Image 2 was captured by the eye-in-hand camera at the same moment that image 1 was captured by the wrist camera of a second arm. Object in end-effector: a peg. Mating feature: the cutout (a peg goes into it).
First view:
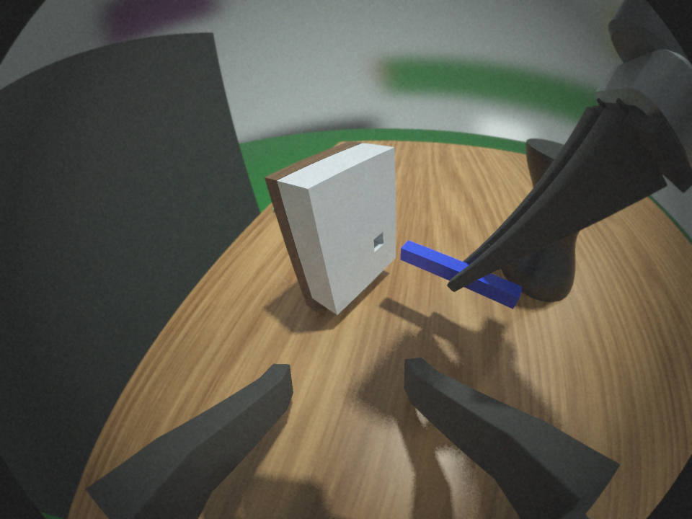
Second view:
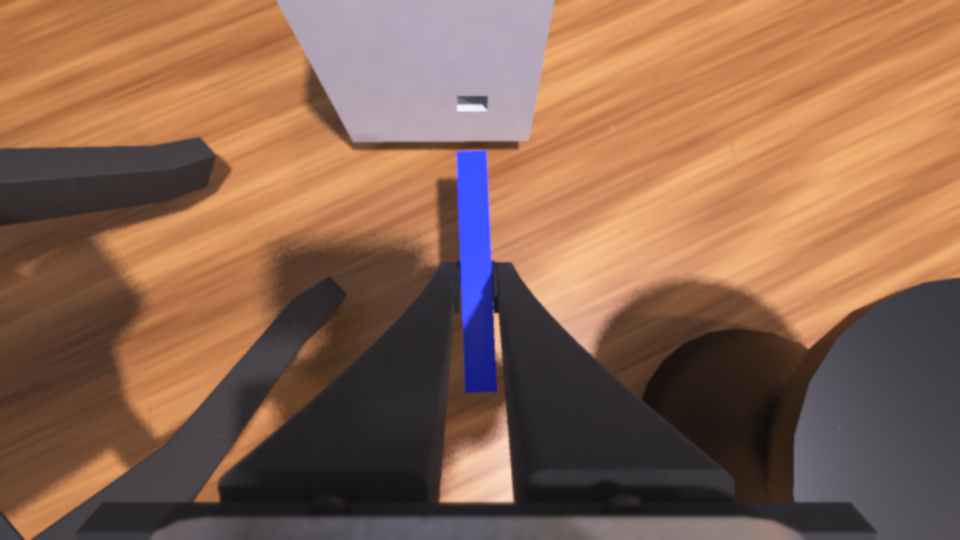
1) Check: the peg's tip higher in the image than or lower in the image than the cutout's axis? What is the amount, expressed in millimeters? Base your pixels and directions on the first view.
higher, 1.5 mm
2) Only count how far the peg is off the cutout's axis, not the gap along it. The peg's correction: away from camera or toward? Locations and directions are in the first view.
Away from the camera.
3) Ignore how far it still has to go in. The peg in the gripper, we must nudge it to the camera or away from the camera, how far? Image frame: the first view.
Away from the camera, 1.5 mm.
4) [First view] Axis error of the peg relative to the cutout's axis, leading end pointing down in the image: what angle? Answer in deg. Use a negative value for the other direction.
1
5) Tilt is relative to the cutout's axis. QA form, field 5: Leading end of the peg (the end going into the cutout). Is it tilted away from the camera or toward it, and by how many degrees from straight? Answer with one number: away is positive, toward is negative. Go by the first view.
-2°
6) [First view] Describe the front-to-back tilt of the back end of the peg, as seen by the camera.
Leaning away from the camera
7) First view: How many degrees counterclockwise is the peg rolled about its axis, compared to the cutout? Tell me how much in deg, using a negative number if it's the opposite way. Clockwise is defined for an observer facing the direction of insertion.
-1
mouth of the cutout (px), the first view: [378, 241]
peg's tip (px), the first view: [404, 250]
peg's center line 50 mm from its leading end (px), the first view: [478, 280]
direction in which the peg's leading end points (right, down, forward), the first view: [-0.77, -0.36, 0.53]
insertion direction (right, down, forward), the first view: [-0.74, -0.37, 0.56]
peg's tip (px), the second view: [471, 156]
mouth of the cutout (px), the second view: [472, 103]
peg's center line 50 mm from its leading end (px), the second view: [477, 308]
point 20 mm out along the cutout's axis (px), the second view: [472, 159]
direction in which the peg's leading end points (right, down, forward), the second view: [-0.04, -0.98, 0.18]
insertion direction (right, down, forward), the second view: [0.00, -0.98, 0.20]
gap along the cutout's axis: 20.0 mm
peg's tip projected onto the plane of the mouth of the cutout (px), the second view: [471, 100]
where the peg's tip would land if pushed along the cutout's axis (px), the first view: [378, 239]
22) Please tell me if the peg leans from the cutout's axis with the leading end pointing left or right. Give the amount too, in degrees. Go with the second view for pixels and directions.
left, 2°
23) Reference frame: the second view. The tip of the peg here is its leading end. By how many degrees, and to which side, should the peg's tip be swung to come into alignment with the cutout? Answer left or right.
2 degrees, right
